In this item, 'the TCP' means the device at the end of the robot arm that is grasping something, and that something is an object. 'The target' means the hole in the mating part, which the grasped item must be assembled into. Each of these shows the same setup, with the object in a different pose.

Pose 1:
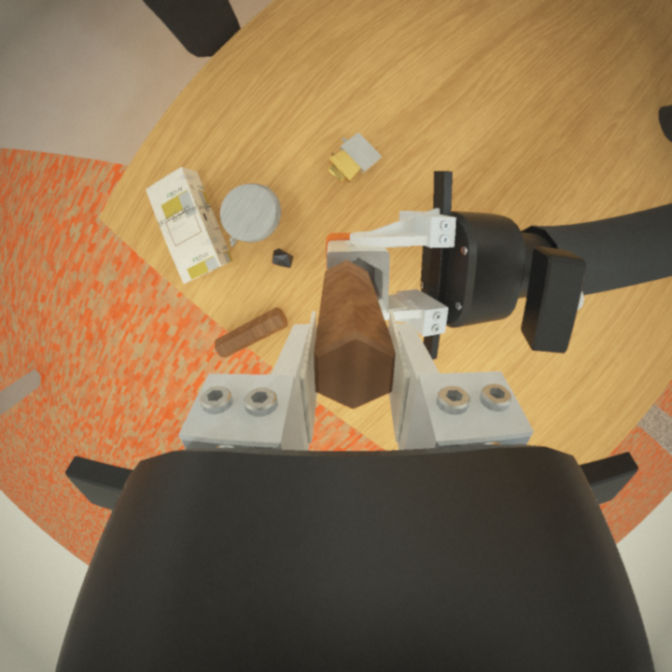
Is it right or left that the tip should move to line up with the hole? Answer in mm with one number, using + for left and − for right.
-6.1

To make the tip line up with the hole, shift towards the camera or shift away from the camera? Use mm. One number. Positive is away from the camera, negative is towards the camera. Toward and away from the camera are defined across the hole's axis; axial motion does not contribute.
3.1

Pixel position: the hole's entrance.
[358, 285]

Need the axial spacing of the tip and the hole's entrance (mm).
2.0 mm

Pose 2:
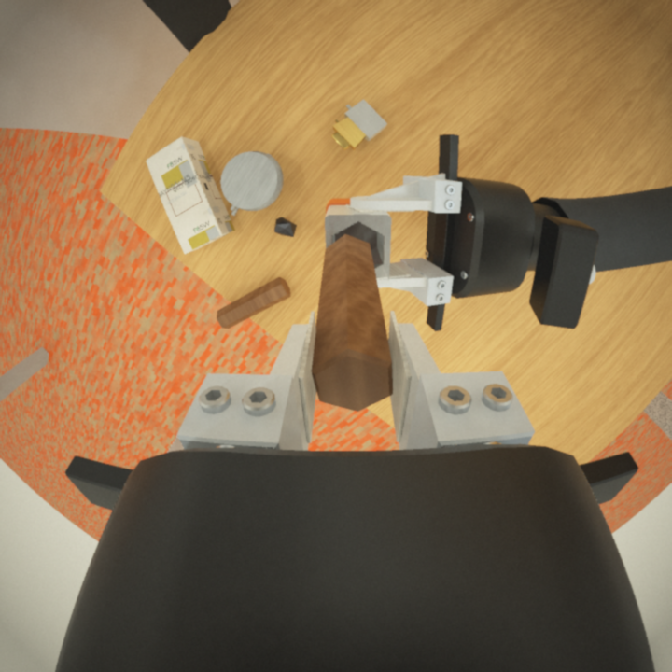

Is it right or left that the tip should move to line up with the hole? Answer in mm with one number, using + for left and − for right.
-4.9

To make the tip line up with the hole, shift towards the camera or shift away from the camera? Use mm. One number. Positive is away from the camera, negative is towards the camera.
-2.6

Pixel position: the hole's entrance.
[358, 250]

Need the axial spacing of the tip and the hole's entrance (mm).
1.4 mm

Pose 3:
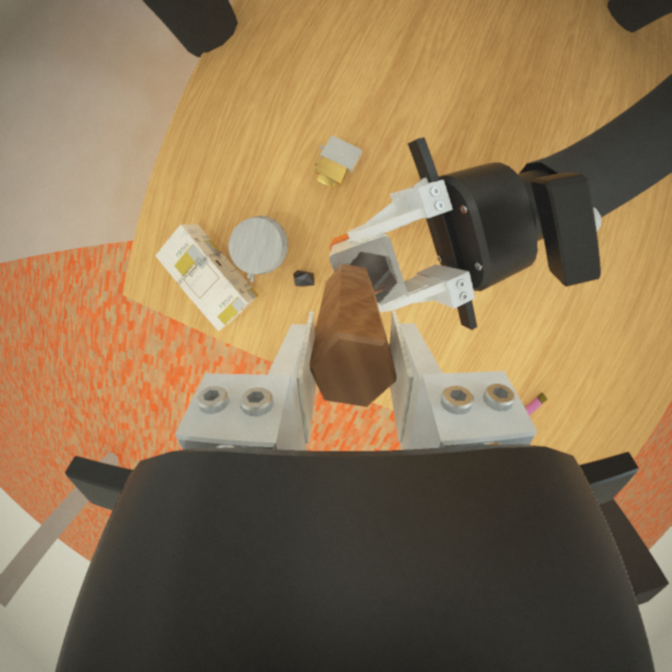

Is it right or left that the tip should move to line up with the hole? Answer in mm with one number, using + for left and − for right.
-10.8

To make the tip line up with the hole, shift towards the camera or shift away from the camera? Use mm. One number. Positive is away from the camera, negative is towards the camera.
-2.1

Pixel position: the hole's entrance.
[370, 278]

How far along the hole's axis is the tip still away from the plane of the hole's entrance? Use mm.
Unclear when looking along the axis: roughly 0 to 8 mm. A side view would help.

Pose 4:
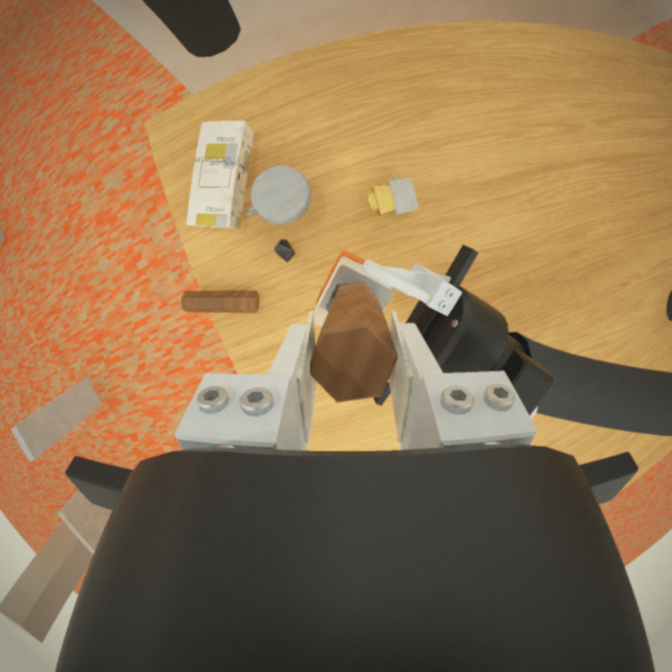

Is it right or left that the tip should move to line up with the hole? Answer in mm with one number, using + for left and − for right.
1.6

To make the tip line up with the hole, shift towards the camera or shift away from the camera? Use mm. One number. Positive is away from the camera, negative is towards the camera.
2.8

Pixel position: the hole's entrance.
[352, 306]

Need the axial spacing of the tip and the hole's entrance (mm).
4.6 mm

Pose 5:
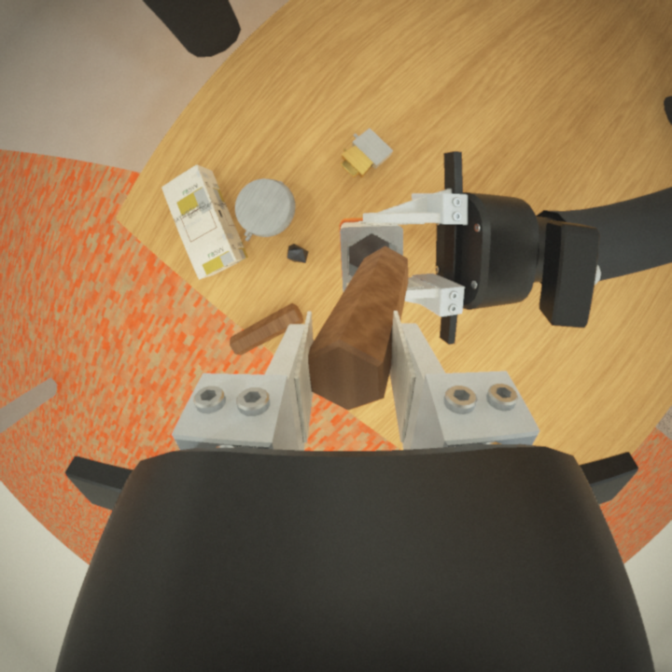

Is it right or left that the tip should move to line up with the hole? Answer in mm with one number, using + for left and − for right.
6.8

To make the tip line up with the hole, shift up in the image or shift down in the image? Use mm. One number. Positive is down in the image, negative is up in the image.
-2.7

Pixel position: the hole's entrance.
[372, 261]

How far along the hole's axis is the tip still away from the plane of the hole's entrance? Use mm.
Unclear when looking along the axis: roughly 0 to 15 mm. A side view would help.

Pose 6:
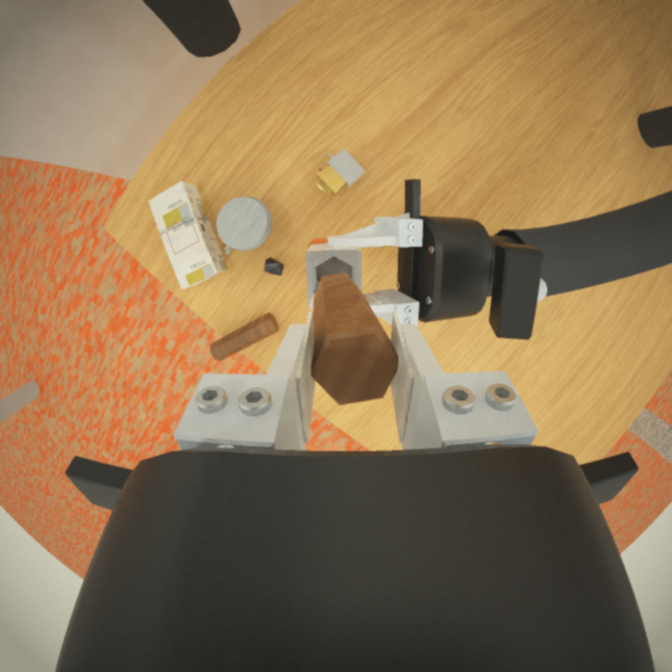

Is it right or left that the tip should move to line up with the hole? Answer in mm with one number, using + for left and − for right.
1.5

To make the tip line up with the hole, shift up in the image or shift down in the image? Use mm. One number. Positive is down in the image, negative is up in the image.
-1.6

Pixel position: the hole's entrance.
[334, 280]

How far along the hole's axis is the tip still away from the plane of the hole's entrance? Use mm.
Unclear when looking along the axis: roughly 14 to 34 mm. A side view would help.

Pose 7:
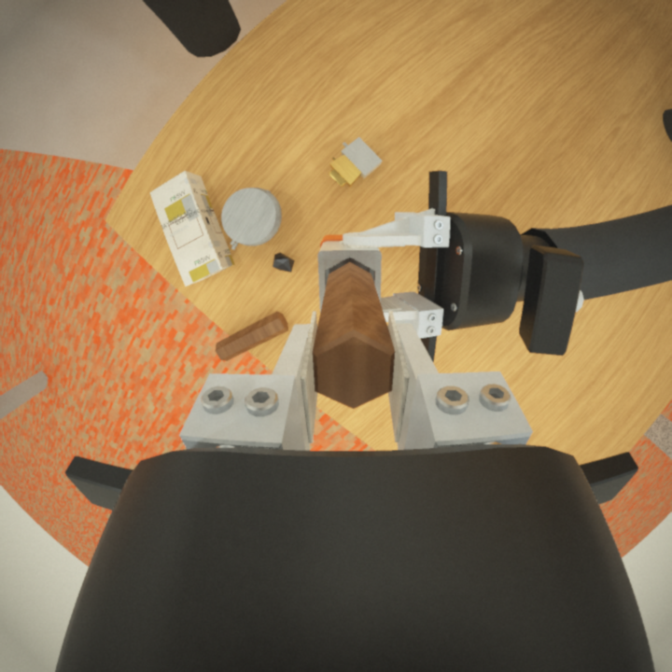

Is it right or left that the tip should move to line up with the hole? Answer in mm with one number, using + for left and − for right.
0.0

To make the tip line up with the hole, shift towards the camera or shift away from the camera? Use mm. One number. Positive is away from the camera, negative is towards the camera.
0.0

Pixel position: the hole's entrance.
[349, 284]

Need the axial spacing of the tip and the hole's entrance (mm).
1.3 mm

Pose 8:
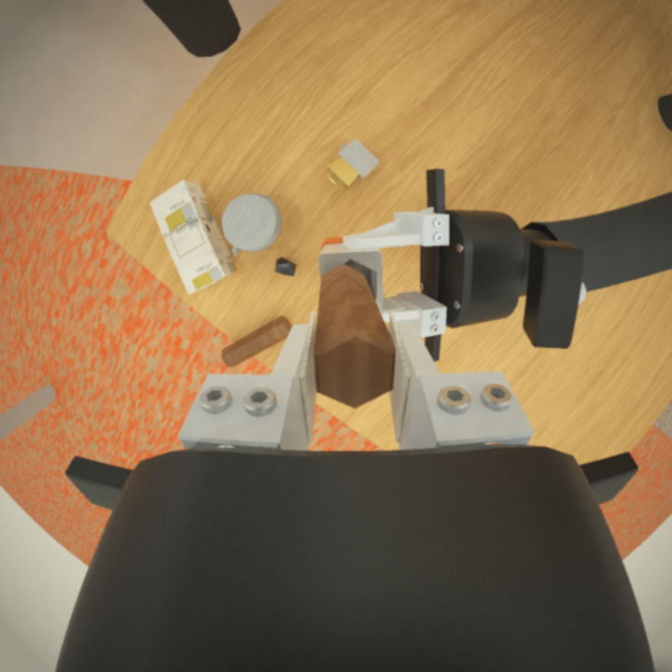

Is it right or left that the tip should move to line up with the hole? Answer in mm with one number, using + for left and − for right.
-4.8

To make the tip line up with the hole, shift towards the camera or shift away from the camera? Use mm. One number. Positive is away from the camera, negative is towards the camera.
0.7

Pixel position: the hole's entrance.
[351, 286]

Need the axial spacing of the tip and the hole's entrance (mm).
1.5 mm
